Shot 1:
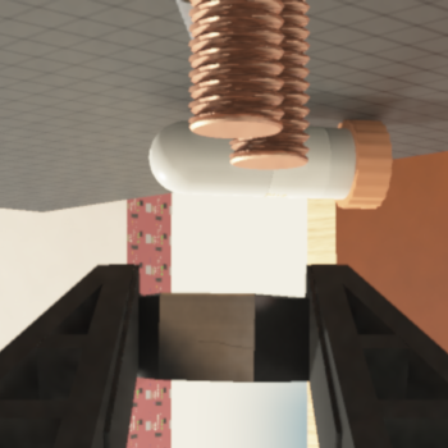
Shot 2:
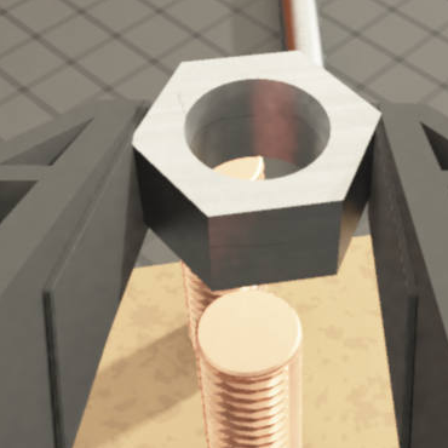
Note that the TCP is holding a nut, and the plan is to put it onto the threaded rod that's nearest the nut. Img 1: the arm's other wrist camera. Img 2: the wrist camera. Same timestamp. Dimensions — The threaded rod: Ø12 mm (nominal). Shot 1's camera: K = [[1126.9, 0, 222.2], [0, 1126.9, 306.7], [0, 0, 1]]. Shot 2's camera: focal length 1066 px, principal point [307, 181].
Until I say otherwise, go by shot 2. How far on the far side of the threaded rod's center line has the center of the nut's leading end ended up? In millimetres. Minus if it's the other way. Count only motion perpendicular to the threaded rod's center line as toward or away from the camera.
-0.7

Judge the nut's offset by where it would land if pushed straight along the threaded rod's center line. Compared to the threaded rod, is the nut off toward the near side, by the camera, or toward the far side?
Toward the near side, 0.7 mm.

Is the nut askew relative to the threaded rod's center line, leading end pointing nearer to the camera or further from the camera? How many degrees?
0°

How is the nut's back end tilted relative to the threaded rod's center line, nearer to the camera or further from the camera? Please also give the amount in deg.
0°

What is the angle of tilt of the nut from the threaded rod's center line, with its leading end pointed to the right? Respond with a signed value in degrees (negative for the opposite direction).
-1
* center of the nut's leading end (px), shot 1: [223, 296]
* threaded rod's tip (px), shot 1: [236, 130]
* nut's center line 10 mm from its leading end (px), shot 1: [221, 378]
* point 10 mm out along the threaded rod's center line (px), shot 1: [236, 210]
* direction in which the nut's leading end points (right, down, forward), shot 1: [0.02, -1.00, 0.04]
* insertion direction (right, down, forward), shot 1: [0.00, -1.00, 0.03]
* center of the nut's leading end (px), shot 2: [257, 205]
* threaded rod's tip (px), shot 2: [248, 329]
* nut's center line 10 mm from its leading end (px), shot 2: [257, 128]
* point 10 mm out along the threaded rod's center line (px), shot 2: [245, 272]
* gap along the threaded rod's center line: 20.7 mm
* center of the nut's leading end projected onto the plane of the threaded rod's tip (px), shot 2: [262, 334]
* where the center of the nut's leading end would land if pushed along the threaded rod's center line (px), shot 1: [223, 129]
